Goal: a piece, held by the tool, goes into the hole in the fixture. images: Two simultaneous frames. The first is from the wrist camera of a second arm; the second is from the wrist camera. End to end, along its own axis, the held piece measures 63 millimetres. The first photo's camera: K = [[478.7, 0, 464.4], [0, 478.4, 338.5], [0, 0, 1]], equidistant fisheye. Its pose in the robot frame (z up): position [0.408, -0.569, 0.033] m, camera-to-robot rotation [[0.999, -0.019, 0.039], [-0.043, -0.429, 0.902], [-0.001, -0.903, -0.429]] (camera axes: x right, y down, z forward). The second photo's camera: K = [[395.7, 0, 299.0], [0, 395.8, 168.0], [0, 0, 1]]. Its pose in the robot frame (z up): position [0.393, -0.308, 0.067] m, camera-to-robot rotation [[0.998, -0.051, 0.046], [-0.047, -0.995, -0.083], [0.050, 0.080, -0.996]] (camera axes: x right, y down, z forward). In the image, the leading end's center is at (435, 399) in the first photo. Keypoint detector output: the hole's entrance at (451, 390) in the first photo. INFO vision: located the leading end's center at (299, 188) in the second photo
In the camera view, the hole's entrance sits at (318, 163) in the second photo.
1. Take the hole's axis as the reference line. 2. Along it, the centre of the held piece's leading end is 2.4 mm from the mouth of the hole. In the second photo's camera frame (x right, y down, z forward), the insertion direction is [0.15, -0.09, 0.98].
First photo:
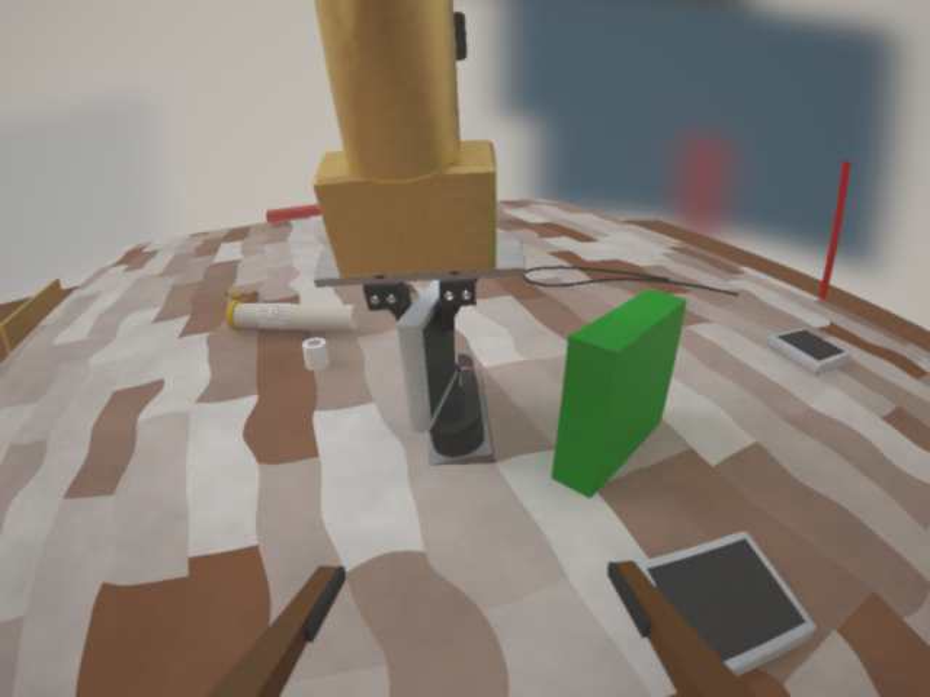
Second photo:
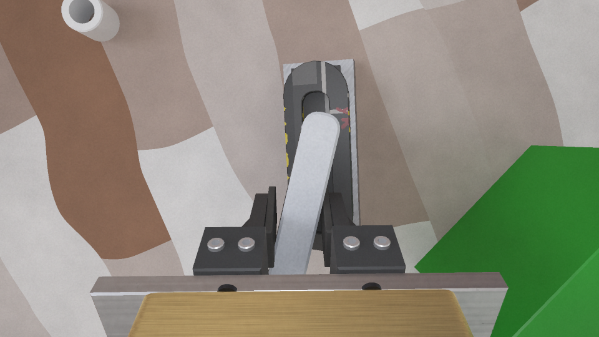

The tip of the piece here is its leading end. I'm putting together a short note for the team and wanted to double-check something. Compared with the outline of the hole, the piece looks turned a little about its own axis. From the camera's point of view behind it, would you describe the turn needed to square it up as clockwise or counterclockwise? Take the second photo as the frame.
Counterclockwise

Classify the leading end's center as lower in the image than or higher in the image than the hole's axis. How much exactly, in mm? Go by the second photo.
11.9 mm lower

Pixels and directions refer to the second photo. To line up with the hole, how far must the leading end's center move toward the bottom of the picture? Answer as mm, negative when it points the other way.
-11.9

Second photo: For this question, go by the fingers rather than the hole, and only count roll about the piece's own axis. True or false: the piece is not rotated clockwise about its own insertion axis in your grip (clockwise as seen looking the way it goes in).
False

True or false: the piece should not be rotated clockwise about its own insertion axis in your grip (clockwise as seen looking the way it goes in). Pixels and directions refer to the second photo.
True

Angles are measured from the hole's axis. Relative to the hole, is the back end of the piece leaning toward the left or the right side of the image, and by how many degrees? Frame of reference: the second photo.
Toward the right side, 8.9 degrees

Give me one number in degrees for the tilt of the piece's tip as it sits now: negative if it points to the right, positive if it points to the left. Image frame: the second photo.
+8.9°

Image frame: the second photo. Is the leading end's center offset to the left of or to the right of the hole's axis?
left

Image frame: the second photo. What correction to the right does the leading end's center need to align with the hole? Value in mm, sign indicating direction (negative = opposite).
8.4
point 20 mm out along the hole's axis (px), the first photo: (443, 361)
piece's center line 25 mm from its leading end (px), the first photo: (432, 362)
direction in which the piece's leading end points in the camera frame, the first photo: [0.05, 0.90, 0.43]
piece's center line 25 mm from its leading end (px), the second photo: (300, 197)
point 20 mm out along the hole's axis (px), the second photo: (313, 167)
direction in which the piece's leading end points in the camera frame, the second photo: [0.00, -0.09, 1.00]
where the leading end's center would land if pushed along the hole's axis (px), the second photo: (300, 188)
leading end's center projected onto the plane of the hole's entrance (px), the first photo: (436, 403)
